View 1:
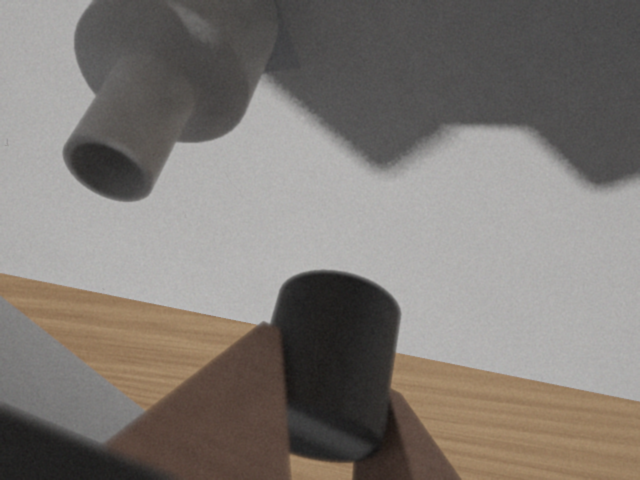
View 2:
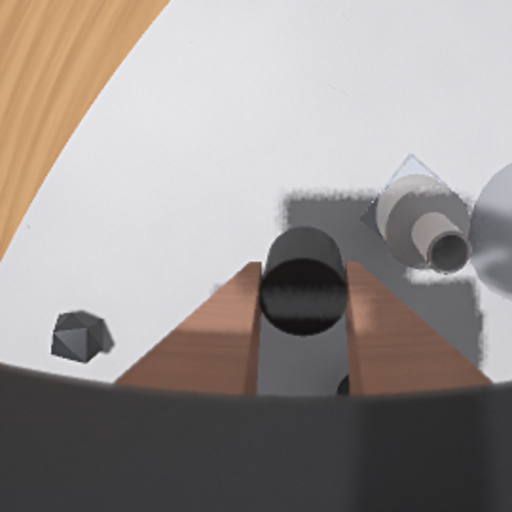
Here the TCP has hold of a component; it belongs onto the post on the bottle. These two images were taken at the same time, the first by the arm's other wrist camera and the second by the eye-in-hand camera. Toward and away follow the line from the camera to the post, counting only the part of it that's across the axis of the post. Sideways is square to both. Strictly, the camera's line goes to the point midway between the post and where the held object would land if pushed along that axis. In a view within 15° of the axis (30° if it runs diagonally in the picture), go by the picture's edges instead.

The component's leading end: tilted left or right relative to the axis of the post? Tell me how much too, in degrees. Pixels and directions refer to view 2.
1 degree right
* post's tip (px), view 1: (107, 171)
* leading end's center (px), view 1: (339, 305)
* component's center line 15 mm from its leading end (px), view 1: (320, 392)
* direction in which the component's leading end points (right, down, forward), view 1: [0.20, -0.78, 0.60]
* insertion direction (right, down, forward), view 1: [0.21, -0.77, 0.60]
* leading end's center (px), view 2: (304, 261)
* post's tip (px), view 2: (449, 253)
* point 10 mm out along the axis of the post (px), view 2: (461, 267)
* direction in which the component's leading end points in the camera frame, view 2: [0.02, -0.23, 0.97]
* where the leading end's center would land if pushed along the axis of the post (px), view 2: (304, 259)
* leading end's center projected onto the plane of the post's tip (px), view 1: (341, 298)

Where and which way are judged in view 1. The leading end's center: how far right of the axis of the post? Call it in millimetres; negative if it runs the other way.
38.9

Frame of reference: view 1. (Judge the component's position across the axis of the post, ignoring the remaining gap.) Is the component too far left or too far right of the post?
right

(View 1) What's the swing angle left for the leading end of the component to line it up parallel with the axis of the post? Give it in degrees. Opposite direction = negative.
-1

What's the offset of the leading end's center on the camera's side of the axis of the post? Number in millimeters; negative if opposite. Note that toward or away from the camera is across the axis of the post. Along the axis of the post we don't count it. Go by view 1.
-9.9
